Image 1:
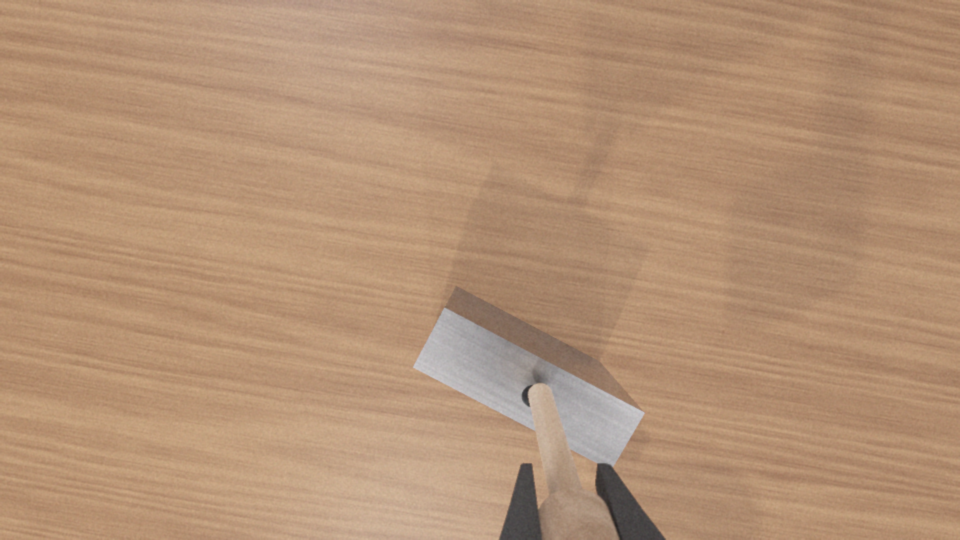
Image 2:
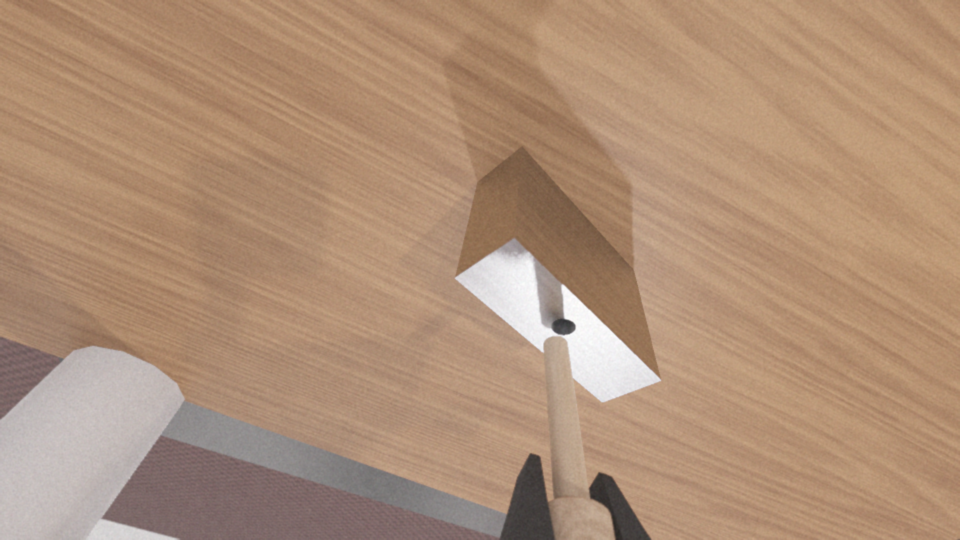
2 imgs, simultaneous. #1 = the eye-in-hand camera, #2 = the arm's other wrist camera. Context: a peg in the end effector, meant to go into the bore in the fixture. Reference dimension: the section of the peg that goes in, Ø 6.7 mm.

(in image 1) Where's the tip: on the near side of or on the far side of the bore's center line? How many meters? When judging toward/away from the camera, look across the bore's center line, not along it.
0.0019 m to the near side
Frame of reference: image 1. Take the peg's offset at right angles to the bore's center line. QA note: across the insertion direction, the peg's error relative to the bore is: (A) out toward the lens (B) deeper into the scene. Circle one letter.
A
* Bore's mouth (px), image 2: (563, 327)
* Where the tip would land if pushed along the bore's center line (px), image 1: (538, 388)
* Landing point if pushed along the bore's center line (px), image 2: (555, 331)
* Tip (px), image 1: (540, 394)
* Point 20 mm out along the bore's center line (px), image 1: (542, 426)
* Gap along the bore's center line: 0.0048 m
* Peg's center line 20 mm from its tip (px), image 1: (551, 436)
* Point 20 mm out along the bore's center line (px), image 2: (566, 390)
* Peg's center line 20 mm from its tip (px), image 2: (561, 405)
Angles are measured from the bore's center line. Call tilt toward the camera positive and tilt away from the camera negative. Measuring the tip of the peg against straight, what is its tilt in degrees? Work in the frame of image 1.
+7°
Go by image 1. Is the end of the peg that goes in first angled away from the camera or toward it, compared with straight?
toward
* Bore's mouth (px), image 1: (533, 396)
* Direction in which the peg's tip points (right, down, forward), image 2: [0.08, -0.54, 0.84]
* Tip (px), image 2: (555, 344)
